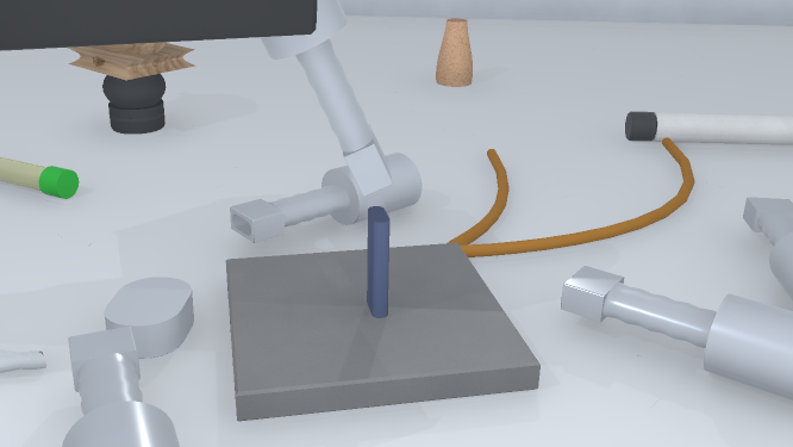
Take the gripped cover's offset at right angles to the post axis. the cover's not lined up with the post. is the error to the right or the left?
to the left
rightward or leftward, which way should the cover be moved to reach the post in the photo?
rightward
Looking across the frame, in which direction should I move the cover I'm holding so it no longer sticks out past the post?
To the right.
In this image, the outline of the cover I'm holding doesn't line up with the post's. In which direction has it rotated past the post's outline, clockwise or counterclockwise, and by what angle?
Clockwise, 6.9°.
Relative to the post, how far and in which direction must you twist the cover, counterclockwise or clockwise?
Twist it 6.9° counterclockwise.
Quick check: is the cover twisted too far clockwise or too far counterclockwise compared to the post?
clockwise
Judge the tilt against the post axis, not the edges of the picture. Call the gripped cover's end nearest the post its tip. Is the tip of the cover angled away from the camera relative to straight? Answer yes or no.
yes
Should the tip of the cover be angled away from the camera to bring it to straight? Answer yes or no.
no
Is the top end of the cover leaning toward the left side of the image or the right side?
Left side
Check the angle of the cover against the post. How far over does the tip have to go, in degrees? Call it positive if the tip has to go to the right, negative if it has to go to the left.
-24.3°
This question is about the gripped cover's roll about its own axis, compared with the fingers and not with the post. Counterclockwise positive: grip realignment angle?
+12.9°
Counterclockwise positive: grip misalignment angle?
-12.9°
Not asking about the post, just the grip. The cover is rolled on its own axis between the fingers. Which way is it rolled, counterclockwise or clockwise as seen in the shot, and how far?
Clockwise, 12.9°
